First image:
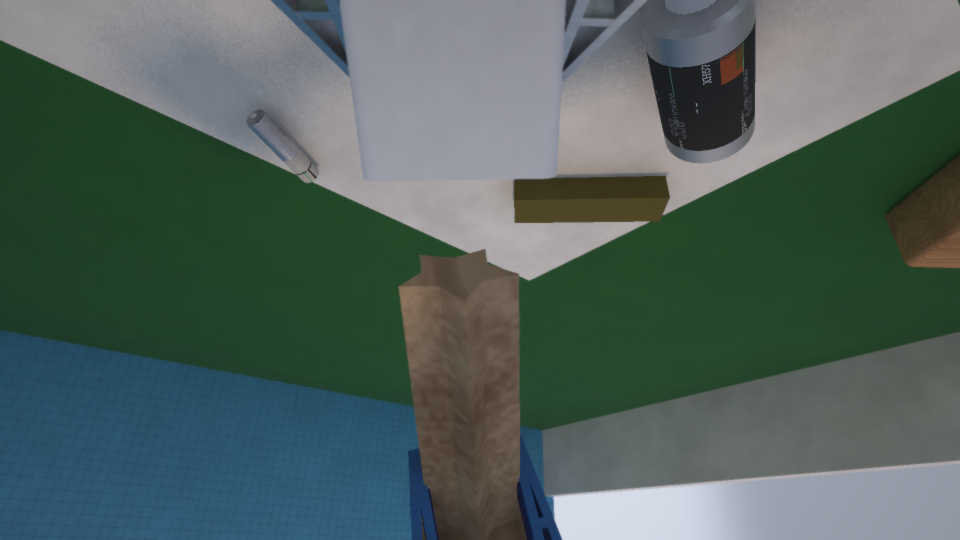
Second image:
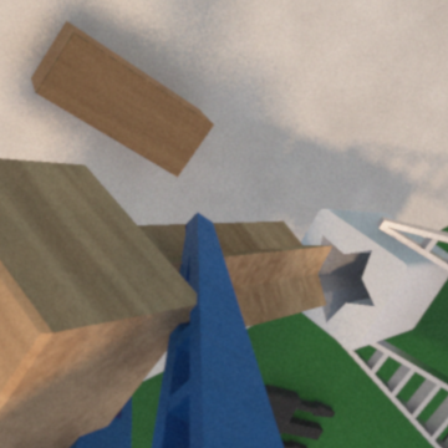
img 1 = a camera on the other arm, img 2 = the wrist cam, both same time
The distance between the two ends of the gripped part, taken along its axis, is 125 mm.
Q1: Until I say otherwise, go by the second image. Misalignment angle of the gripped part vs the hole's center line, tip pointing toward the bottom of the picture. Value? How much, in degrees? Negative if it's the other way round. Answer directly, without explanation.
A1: -2

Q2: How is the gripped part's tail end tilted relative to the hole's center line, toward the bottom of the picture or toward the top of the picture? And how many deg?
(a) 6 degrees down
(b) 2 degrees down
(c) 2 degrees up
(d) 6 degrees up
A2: b

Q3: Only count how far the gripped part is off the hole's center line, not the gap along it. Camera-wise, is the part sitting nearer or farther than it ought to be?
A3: farther

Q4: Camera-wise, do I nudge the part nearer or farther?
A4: nearer

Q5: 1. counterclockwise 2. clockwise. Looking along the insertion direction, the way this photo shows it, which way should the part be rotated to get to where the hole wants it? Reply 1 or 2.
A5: 1

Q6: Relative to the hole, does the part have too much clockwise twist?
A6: Yes.
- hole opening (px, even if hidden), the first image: (463, 154)
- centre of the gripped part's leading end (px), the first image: (457, 271)
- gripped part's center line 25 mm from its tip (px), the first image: (463, 355)
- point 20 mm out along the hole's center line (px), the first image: (466, 240)
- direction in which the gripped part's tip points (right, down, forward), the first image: [-0.04, -0.90, -0.44]
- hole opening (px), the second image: (337, 278)
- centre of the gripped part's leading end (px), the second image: (292, 269)
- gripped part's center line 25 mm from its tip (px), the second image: (251, 276)
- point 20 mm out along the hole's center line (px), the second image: (311, 282)
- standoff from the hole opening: 30 mm
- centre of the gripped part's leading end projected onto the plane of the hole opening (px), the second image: (333, 265)
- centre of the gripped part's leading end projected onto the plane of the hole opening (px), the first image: (451, 150)

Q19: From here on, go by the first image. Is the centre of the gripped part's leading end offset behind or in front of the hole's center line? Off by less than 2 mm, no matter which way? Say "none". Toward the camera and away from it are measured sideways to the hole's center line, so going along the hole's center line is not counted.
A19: behind

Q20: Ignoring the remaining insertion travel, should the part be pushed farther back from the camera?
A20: No.
